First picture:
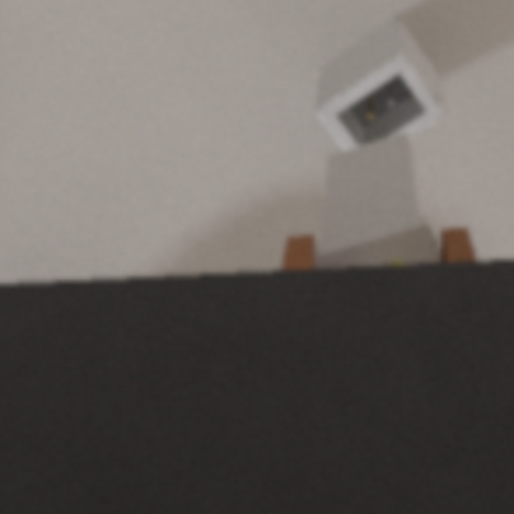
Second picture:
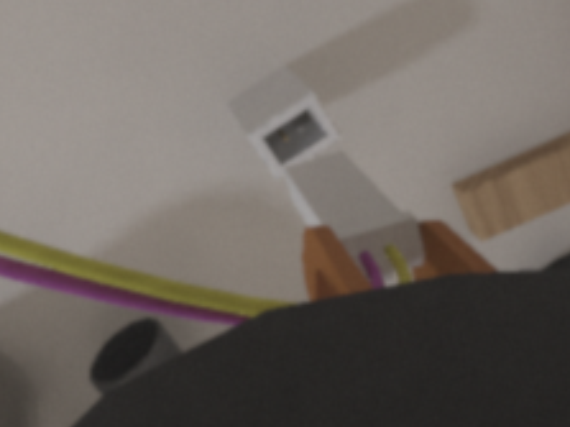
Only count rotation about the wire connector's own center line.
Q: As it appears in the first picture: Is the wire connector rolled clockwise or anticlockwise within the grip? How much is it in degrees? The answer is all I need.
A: 14° anticlockwise
